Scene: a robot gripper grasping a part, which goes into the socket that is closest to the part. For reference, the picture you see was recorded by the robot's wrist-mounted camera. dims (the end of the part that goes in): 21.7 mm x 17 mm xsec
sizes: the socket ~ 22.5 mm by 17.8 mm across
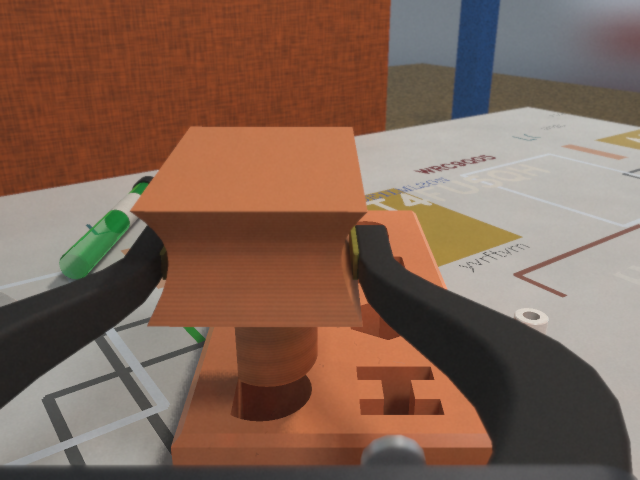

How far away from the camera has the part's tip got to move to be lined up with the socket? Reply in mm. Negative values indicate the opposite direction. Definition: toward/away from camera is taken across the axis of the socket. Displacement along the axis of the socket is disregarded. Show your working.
Leading end at (270, 357), socket at (263, 389)
Gap along the axis ≈ 8.3 mm
Pushed straight in, it lands at (271, 387)
Its miss has a component of 1.6 px farther from the camera
Scale that way ≈ 2.63 px/mm
Offset = 1.6 / 2.63 = 0.6 mm
Final answer: -0.6
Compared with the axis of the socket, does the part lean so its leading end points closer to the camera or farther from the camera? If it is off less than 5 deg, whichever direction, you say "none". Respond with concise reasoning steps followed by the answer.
Leading end at (270, 357)
30 mm back along its center line: (265, 239)
If it were straight, that would be at (265, 236)
The difference has a component of 3.0 px closer to the camera
At about 1.85 px/mm, that's 3.0 / 1.85 = 1.6 mm
Its top leans asin(1.6 / 30) = 3° that way, so its leading end points farther from the camera
Final answer: none
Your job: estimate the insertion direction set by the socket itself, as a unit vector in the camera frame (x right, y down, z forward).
[0.00, 0.92, 0.39]
